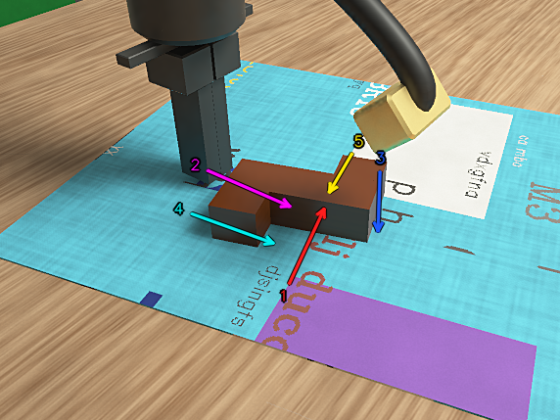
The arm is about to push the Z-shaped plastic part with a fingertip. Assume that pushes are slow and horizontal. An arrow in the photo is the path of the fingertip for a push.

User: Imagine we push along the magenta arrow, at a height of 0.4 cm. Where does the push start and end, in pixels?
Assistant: From (207, 170) to (289, 206)

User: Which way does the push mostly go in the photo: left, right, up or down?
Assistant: right

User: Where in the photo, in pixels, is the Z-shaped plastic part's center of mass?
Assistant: (302, 198)

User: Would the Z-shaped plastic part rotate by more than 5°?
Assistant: No.
